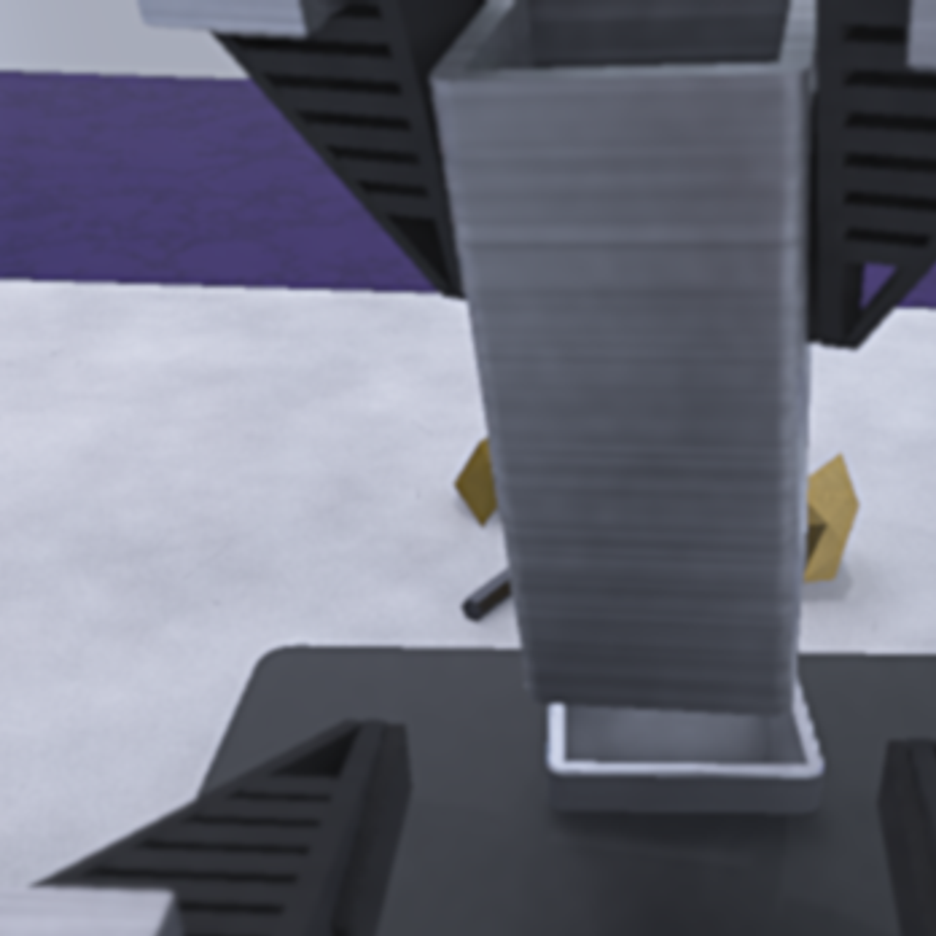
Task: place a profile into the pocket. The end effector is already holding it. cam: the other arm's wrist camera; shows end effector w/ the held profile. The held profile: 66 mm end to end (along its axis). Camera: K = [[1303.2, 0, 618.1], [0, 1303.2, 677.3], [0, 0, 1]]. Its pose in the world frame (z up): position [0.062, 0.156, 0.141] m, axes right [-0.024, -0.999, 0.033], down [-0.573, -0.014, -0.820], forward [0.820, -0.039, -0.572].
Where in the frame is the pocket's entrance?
[678, 701]

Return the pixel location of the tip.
[672, 624]

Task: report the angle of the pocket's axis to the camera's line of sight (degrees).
60°

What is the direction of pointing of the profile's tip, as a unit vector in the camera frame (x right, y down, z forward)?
[0.07, 0.75, 0.66]

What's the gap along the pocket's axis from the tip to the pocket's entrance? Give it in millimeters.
17.5 mm

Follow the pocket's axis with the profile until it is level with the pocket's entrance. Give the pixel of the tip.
[665, 749]

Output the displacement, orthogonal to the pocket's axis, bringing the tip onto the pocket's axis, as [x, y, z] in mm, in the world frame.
[11.7, -2.4, -1.2]

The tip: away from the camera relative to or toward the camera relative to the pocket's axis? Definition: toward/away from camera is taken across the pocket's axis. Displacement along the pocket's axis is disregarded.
toward

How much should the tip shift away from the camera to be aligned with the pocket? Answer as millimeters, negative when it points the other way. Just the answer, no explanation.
11.9

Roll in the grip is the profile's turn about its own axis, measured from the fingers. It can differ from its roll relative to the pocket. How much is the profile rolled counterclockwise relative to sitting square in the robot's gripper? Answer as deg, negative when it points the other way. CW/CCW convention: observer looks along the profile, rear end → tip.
14

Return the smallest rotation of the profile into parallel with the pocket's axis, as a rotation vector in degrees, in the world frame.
[6, 12, -1]

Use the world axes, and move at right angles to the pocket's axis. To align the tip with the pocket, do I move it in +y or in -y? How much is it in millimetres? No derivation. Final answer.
-y, 2.4 mm

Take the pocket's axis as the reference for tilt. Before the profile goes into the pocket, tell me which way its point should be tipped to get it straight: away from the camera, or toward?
Toward

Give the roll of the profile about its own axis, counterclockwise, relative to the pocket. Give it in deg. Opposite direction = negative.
-11

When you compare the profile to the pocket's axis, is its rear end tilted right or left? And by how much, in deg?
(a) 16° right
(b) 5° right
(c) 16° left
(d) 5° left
d

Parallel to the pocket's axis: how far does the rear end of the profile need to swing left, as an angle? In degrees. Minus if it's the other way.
-5

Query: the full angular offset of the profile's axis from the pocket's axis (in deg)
14°
